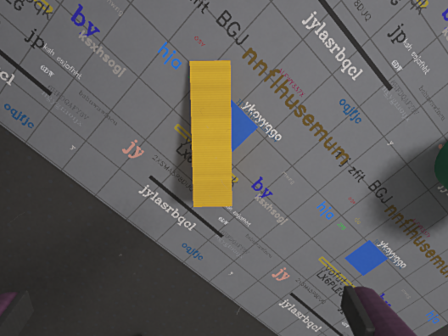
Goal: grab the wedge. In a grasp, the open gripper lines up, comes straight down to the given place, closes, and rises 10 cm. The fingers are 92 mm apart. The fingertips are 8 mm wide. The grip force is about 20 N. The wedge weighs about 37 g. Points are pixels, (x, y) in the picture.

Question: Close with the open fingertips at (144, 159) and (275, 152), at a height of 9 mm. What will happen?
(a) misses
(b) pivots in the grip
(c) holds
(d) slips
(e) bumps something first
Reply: c
